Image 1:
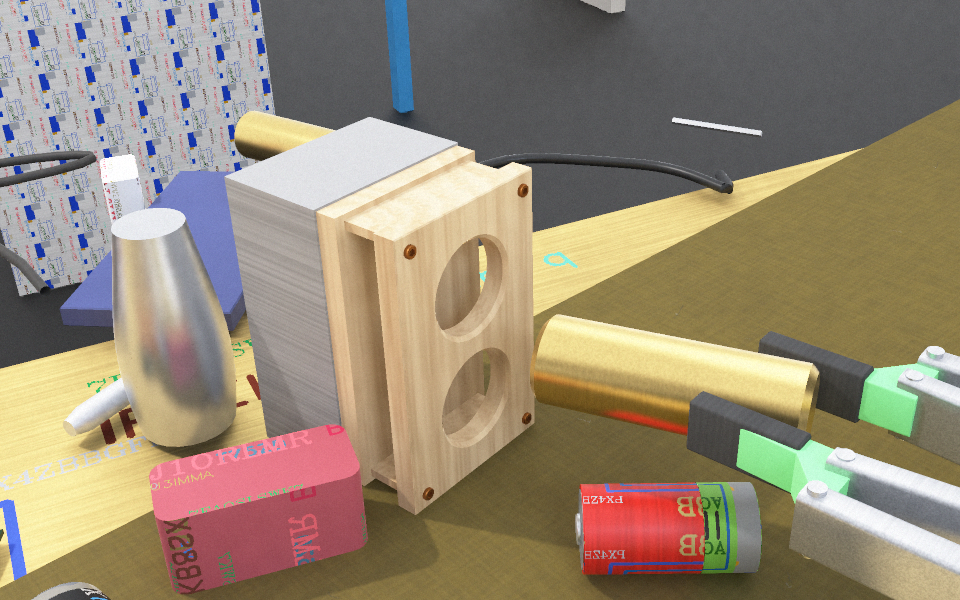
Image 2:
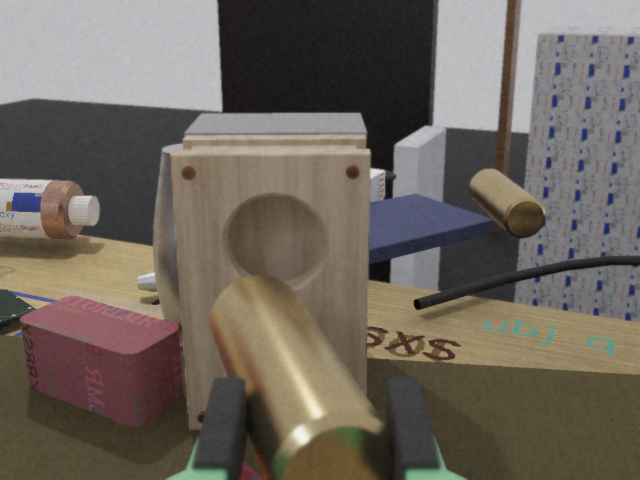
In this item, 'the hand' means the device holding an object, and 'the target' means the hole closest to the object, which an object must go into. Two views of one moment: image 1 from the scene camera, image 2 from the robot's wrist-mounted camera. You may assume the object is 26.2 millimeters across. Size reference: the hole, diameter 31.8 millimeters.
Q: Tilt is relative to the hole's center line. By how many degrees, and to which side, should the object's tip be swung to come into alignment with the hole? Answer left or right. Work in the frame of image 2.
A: 16 degrees, right

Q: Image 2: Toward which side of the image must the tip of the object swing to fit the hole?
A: Right

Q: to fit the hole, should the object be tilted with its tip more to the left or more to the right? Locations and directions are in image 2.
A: right

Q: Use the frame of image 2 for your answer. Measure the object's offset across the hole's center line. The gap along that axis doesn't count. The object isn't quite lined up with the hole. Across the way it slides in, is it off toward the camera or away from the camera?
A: away

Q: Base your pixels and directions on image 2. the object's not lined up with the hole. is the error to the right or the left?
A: to the left

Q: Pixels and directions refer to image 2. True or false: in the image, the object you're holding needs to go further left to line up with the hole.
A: False

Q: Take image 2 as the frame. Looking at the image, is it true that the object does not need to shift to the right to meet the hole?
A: No
